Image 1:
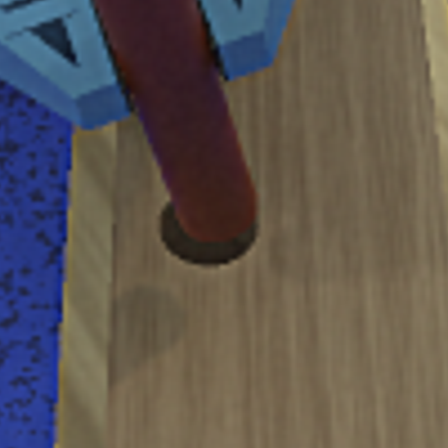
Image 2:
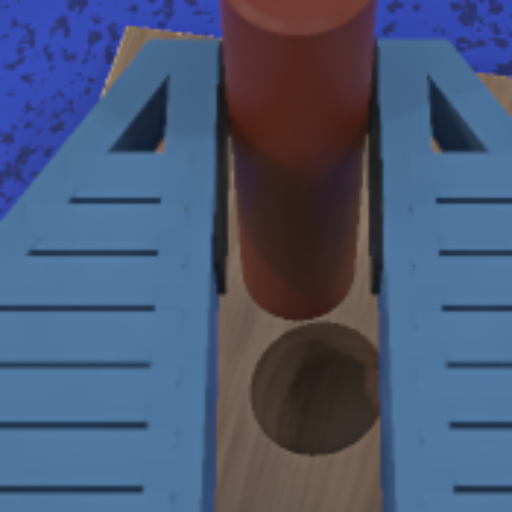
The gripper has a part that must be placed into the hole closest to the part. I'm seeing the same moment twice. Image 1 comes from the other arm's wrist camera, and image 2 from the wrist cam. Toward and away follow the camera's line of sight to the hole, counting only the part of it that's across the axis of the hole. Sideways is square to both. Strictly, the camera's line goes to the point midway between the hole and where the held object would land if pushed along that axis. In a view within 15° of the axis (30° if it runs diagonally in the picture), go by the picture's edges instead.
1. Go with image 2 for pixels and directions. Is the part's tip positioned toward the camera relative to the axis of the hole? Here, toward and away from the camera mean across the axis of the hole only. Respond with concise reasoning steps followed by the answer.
Image 2: tip at [298, 270], hole at [318, 387]
Image 1: tip at [219, 211], hole at [208, 225]
Let g be the gap along the axis, d the offset away from image 2's camera, and s the offset to the right in image 2
s ≈ 3.9 mm
In image 2 it looks 9.5 mm out along the axis: 0.38 g + 0.93 d - 0.03 s = 9.5
In image 1 it looks 1.8 mm out along the axis: 0.6 g - 0.56 d - 0.57 s = 1.8
Solving: g = 11.8 mm, d = 5.5 mm
Final answer: no
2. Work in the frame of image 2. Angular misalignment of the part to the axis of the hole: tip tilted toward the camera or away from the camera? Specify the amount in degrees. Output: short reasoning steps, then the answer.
Tip at [298, 270]
30 mm back along its center line: [298, 109]
If it were straight, that would be at [207, 109]
The difference has a component of 41.1 px toward the camera
At about 11.91 px/mm, that's 41.1 / 11.91 = 3.5 mm
Its upper end leans asin(3.5 / 30) = 7° that way, so its tip points away from the camera
Final answer: 7 degrees away
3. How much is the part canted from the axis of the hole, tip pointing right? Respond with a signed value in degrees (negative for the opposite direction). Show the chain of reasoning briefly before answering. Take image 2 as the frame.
Tip at [298, 270]
30 mm back along its center line: [298, 109]
If it were straight, that would be at [207, 109]
The difference has a component of 76.8 px right
At about 14.04 px/mm, that's 76.8 / 14.04 = 5.5 mm
Its upper end leans asin(5.5 / 30) = 11° that way, so its tip points left
Final answer: -11
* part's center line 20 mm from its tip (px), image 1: [184, 111]
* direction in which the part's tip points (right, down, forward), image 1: [0.19, 0.65, 0.73]
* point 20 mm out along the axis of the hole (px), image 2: [267, 308]
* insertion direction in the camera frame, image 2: [0.22, 0.47, 0.86]
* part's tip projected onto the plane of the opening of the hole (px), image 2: [325, 318]
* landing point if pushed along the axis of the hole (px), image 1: [217, 267]
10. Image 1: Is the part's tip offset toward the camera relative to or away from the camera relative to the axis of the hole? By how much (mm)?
6.6 mm toward
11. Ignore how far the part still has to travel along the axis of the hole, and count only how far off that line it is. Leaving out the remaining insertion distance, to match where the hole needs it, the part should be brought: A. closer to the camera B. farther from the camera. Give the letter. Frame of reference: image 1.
B
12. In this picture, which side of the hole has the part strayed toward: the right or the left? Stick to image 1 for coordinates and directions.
It has strayed toward the right.
